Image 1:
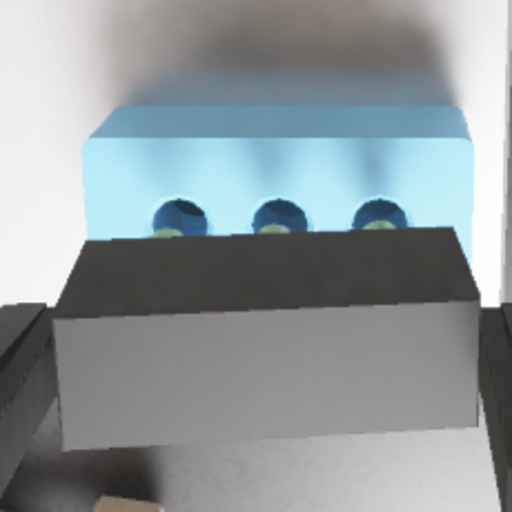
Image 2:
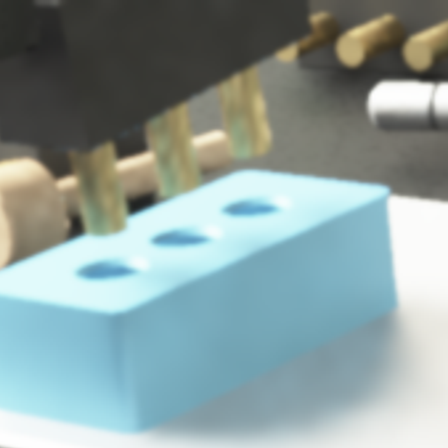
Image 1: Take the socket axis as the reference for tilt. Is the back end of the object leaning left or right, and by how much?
Right, 5.3°

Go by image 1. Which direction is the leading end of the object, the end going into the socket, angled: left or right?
left
